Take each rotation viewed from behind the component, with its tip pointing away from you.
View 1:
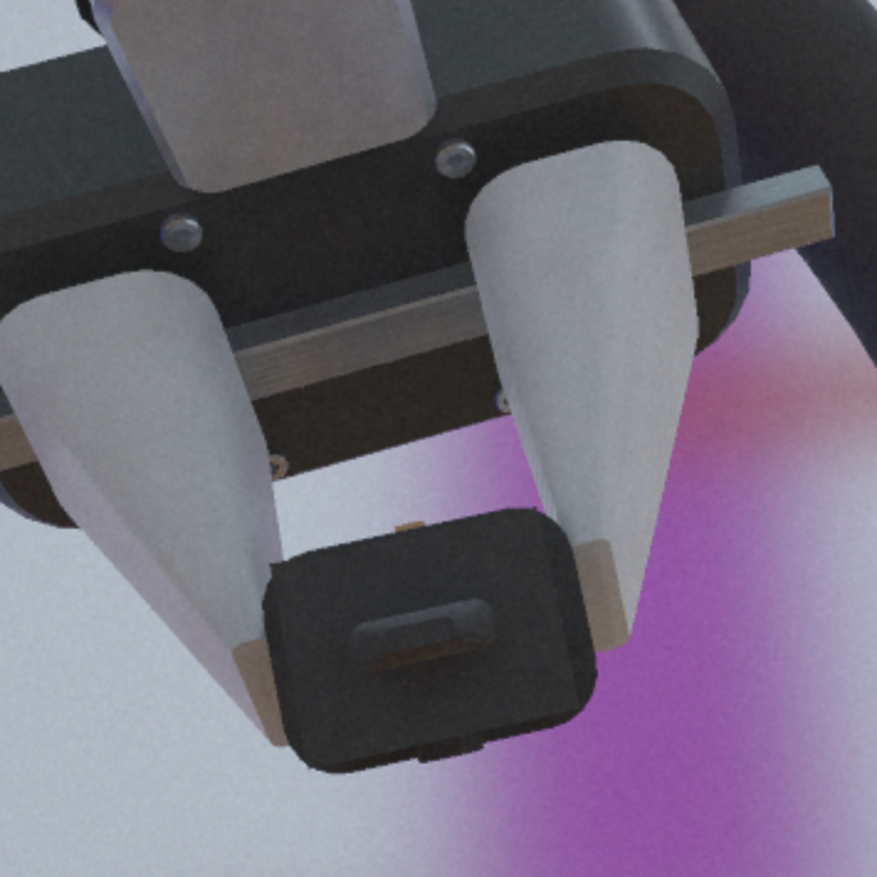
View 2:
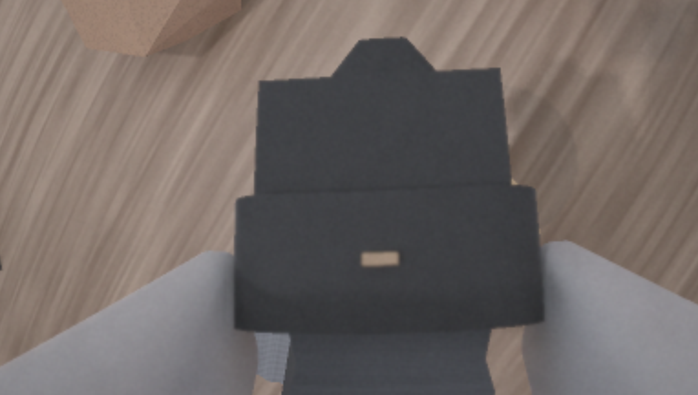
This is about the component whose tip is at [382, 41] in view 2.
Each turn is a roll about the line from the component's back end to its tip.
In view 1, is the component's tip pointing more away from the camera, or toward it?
Toward
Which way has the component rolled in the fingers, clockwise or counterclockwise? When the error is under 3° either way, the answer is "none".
Counterclockwise
